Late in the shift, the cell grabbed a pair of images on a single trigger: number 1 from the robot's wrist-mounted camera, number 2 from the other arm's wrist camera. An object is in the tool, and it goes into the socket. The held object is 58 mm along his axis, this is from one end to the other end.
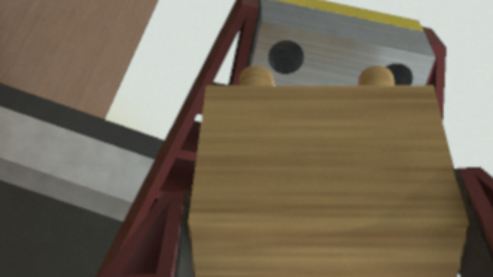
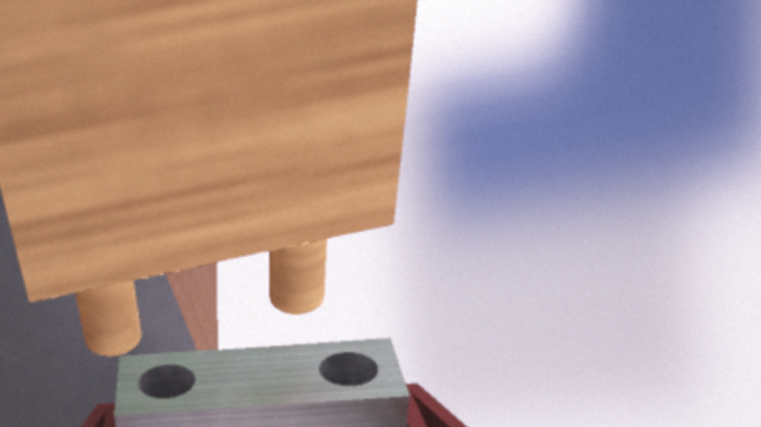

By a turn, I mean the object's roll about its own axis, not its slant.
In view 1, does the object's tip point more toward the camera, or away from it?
away
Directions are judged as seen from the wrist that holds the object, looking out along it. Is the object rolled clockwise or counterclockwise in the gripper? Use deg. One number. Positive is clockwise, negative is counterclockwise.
5
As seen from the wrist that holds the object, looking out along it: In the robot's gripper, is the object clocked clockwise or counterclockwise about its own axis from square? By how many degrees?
clockwise, 5 deg
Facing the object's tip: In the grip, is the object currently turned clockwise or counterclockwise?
counterclockwise
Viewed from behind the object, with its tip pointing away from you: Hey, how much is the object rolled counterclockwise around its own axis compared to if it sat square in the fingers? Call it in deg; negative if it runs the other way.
-5
